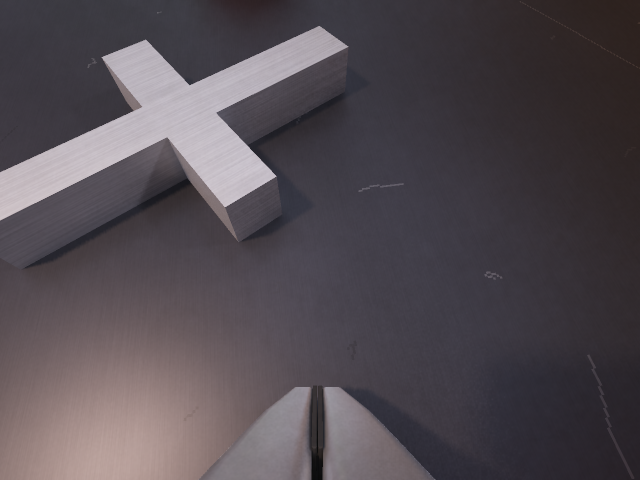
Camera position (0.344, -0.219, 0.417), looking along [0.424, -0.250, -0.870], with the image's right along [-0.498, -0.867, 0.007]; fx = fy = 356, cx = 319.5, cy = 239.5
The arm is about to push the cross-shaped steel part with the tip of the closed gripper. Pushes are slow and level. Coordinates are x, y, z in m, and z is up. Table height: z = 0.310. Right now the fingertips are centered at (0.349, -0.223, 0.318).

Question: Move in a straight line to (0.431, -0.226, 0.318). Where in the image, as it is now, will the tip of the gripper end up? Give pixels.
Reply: (211, 182)

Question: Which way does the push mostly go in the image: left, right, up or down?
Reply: up

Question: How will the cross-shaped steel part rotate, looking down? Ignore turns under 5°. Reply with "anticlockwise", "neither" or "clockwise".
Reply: neither
